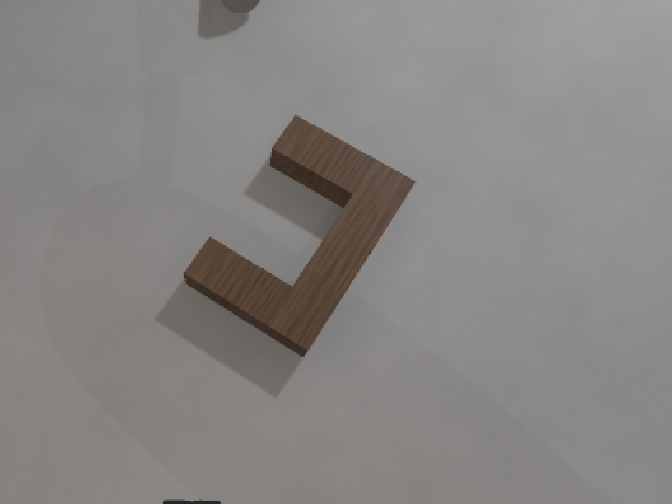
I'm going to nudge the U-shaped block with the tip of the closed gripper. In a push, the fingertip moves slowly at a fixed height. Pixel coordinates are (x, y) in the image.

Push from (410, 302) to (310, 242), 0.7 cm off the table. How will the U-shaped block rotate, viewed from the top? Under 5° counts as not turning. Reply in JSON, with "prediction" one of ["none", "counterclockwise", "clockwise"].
{"prediction": "none"}
